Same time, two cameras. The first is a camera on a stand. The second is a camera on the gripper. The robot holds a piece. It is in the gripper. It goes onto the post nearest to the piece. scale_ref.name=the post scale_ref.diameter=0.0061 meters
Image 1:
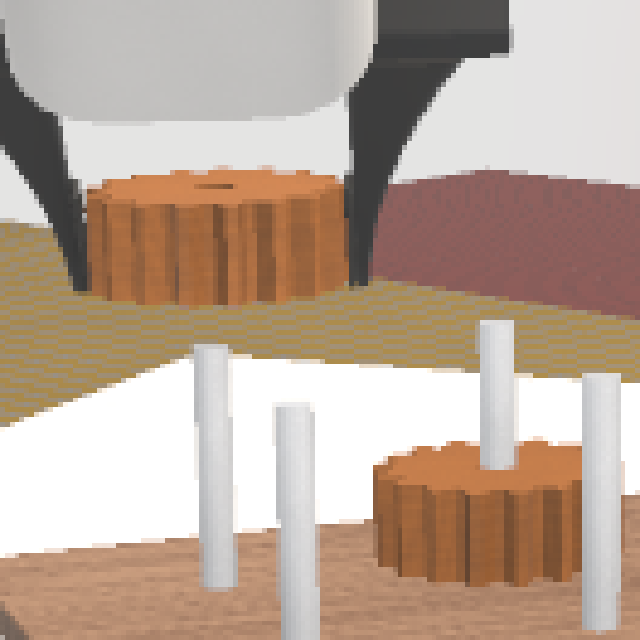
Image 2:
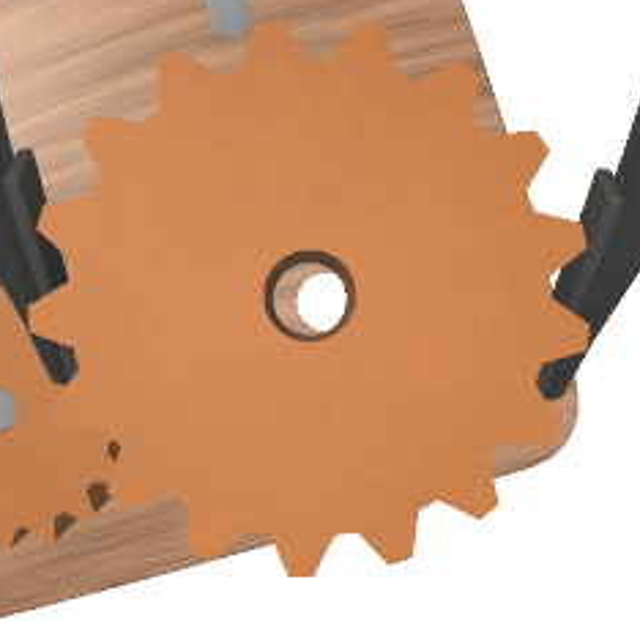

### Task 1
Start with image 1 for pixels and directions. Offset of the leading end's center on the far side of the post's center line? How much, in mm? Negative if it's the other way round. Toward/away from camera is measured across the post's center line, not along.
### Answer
-0.2
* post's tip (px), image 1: [210, 346]
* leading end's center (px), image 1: [218, 285]
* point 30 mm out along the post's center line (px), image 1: [203, 161]
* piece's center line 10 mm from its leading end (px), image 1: [216, 223]
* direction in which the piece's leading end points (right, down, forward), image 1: [0.03, 0.92, 0.38]
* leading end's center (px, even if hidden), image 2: [309, 298]
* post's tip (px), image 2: [326, 302]
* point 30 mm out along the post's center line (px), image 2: [336, 295]
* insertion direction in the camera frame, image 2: [-0.02, -0.19, 0.98]
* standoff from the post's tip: 10.1 mm
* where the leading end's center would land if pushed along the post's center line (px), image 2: [309, 300]
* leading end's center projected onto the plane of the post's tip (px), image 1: [221, 346]
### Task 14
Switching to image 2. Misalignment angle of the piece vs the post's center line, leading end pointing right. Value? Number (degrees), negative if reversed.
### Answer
0
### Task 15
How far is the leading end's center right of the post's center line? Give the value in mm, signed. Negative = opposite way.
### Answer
-1.8
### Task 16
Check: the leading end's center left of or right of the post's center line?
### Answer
left
